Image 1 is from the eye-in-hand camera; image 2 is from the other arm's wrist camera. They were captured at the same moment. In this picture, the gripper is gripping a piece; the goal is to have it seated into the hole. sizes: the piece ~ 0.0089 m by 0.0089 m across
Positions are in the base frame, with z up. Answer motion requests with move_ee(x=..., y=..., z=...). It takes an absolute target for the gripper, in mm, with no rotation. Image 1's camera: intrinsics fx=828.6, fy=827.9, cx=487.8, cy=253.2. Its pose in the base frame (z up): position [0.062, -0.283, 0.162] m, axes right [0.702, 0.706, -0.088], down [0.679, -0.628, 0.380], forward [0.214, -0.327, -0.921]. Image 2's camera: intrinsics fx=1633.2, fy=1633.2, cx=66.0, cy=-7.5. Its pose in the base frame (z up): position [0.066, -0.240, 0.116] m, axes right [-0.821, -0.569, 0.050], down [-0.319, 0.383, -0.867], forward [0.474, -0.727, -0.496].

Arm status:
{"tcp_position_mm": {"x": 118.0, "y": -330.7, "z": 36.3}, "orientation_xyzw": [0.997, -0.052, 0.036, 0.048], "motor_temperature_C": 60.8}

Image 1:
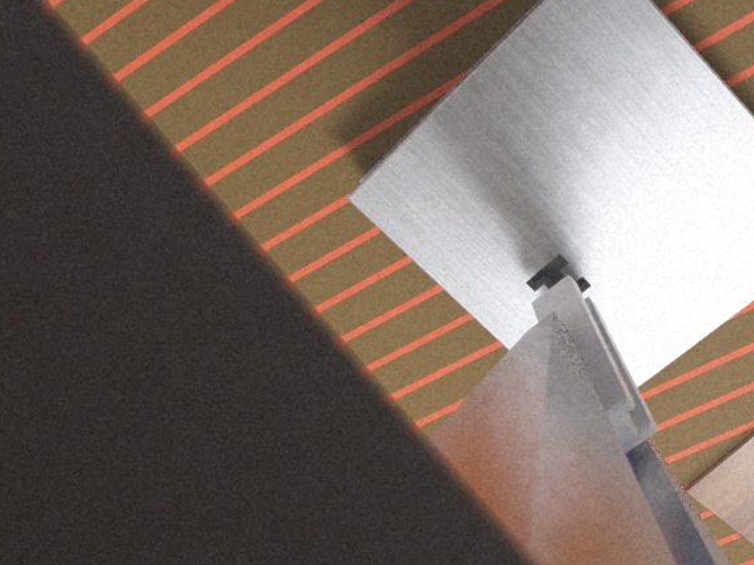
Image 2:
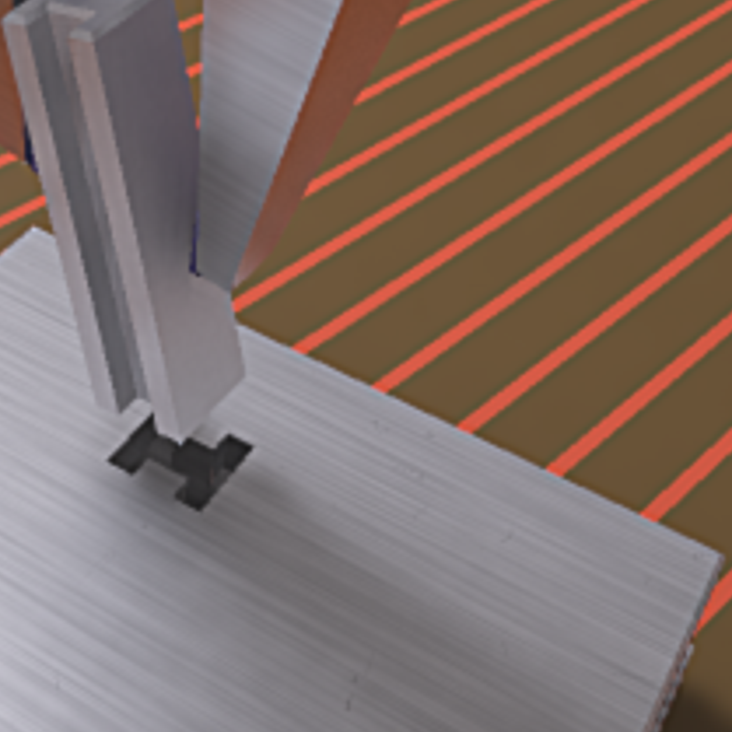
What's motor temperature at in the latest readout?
60.8 C
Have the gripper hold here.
move_ee(x=118.0, y=-330.7, z=36.3)
